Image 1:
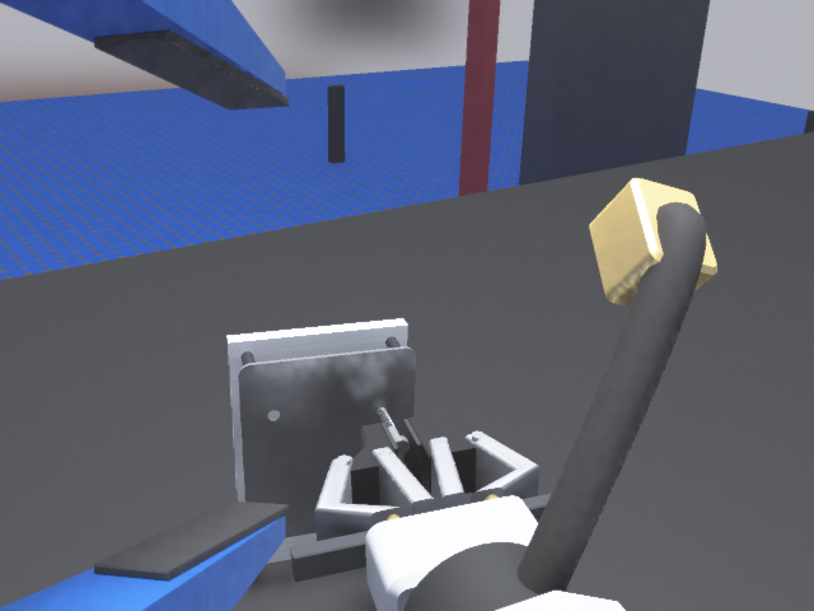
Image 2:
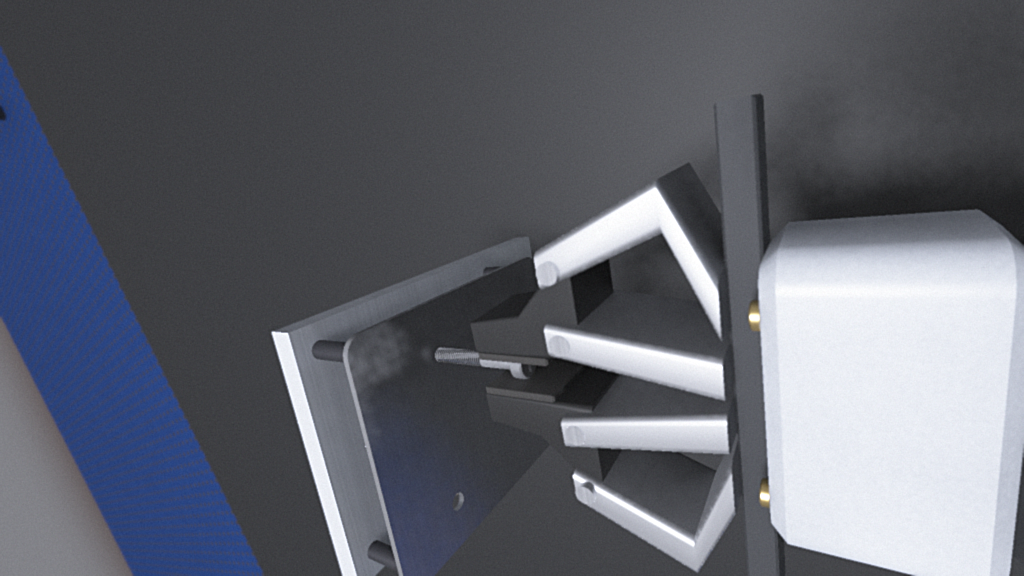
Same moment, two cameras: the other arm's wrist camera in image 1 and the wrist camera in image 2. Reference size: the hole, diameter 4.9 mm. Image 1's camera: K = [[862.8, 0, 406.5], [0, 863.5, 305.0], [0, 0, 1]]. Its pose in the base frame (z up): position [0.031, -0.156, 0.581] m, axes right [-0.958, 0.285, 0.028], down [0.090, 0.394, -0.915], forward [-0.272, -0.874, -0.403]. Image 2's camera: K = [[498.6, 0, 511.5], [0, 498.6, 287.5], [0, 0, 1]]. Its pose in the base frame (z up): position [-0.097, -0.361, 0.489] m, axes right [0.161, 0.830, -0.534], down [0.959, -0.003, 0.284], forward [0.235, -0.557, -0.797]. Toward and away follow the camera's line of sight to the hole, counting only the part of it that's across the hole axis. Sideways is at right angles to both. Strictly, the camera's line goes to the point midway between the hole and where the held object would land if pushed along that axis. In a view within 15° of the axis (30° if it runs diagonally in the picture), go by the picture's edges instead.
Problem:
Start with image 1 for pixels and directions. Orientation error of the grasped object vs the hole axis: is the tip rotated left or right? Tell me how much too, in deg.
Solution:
0 degrees
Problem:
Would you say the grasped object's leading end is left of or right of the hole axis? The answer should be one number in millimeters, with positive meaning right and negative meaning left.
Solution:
40.7
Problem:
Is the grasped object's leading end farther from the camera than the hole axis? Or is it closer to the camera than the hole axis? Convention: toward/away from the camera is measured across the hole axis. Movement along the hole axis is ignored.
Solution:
Farther
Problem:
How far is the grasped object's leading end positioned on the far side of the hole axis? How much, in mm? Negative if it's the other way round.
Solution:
17.3
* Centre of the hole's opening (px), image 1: [273, 415]
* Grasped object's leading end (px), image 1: [381, 411]
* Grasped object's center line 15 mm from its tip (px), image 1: [391, 430]
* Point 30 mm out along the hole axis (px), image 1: [286, 456]
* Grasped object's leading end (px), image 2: [439, 354]
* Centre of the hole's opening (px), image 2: [458, 501]
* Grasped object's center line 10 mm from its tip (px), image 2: [468, 357]
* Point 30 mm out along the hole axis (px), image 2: [549, 529]
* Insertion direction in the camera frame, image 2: [-0.83, 0.00, 0.56]
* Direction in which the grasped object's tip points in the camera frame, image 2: [-0.83, 0.00, 0.56]
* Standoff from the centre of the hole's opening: 1.5 mm
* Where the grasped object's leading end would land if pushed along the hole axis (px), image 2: [435, 354]
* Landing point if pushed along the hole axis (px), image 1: [380, 409]
